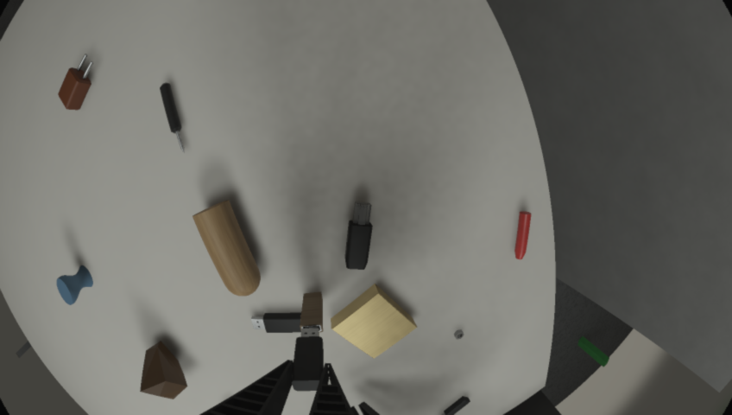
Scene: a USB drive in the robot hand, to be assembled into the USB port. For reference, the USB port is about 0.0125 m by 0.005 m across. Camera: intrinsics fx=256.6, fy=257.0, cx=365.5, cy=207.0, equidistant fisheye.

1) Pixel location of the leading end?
(310, 330)
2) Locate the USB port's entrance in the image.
(311, 328)
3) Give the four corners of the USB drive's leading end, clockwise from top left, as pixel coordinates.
(301, 328), (318, 327), (319, 332), (302, 333)
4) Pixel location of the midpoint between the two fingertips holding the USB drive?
(309, 369)
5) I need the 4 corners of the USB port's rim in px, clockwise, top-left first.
(302, 327), (319, 325), (320, 330), (303, 332)
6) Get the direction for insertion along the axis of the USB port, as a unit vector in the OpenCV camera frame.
[-0.15, -0.22, 0.96]
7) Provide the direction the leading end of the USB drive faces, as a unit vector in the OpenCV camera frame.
[-0.14, -0.21, 0.97]
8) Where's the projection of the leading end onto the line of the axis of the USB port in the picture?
(311, 331)
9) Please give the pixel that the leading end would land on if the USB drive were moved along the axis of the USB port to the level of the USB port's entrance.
(310, 327)
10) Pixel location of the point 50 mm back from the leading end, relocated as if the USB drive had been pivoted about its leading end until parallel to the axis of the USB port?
(308, 386)
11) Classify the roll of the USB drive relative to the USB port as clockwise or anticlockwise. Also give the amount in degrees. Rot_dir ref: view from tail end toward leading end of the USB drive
clockwise, 4°
